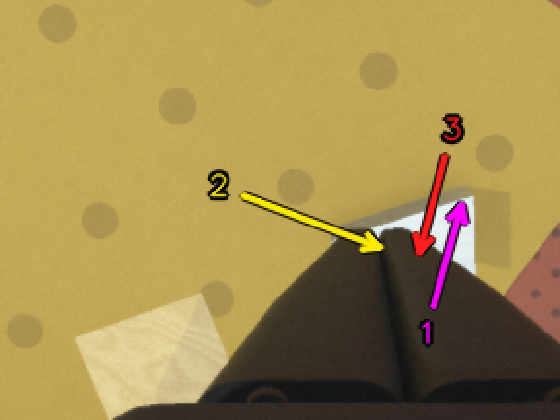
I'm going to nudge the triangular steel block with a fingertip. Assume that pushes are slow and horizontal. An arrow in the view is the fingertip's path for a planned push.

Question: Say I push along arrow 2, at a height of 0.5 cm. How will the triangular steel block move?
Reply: It slides, and turns counterclockwise by about 30° (seen from above).
